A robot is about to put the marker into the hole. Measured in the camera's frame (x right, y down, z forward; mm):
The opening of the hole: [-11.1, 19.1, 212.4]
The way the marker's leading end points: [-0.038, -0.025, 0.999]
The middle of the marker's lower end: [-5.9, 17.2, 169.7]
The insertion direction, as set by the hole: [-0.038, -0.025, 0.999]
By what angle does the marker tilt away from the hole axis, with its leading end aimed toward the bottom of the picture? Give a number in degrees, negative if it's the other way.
0

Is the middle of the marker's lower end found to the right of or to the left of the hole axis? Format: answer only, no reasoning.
Right

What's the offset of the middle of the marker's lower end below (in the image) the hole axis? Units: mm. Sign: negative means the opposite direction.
-3
